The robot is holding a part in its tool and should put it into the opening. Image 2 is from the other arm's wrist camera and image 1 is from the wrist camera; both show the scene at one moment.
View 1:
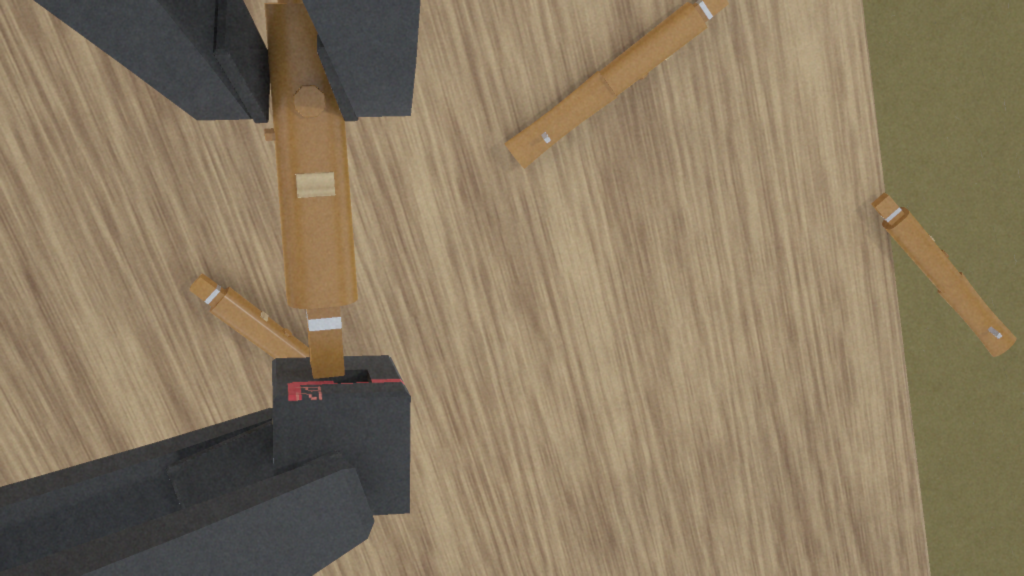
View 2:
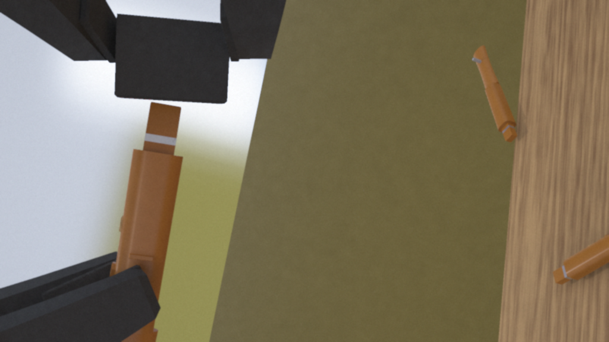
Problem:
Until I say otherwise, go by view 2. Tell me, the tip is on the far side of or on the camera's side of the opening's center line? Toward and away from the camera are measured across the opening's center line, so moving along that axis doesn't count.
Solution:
camera's side
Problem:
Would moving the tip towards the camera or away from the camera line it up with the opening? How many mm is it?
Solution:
away, 3.1 mm
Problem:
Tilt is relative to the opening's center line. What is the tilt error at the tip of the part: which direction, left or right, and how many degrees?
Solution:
Right, 7°
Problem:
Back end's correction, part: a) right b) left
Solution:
a
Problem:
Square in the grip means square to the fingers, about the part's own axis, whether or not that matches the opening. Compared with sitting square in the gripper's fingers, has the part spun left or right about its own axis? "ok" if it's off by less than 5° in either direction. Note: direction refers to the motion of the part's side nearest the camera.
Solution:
left
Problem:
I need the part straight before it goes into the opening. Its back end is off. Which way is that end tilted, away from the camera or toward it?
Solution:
Toward the camera.
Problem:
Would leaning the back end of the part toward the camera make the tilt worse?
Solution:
Yes
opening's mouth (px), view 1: [351, 376]
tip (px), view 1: [327, 369]
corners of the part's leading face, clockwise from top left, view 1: [310, 362], [340, 359], [344, 376], [313, 379]
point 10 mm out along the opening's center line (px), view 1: [351, 302]
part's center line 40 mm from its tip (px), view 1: [304, 62]
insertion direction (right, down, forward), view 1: [-0.02, 0.99, 0.16]
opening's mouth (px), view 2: [162, 100]
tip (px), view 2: [166, 104]
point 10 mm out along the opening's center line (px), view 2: [161, 147]
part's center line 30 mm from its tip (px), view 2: [143, 246]
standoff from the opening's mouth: 0.9 mm
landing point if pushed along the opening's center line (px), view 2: [166, 100]
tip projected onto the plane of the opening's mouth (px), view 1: [327, 375]
